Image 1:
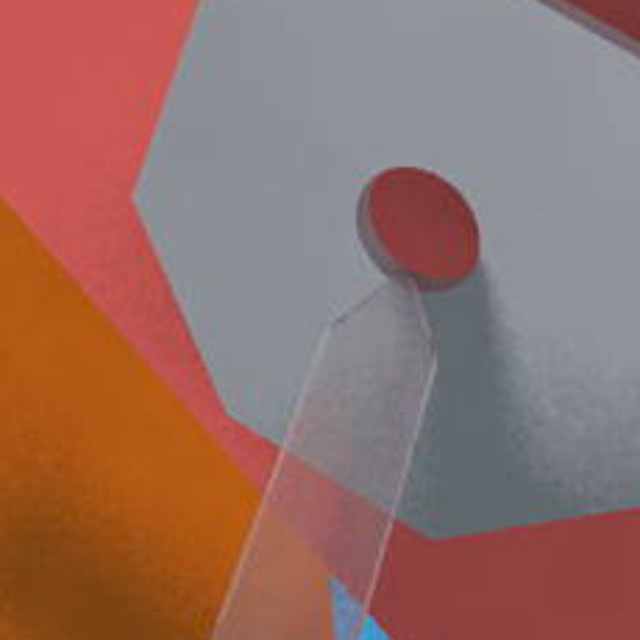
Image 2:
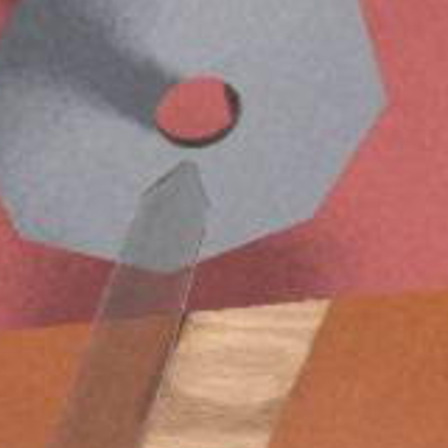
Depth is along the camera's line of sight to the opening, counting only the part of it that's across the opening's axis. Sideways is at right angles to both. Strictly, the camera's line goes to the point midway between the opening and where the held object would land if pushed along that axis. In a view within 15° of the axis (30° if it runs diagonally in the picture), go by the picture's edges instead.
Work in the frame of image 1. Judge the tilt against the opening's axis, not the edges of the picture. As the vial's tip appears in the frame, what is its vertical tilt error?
Tip tilted up
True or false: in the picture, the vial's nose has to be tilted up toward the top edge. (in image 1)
False
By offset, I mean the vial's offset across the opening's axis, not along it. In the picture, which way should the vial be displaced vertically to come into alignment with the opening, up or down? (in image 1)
Up
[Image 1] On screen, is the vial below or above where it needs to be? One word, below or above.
below
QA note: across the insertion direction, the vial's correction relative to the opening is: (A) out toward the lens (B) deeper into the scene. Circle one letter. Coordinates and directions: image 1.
B
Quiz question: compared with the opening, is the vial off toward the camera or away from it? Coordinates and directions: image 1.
Toward it
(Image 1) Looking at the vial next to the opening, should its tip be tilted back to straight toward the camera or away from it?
Its tip should be tilted back toward the camera.
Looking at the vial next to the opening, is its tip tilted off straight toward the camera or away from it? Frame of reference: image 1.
Its tip is tilted off away from the camera.
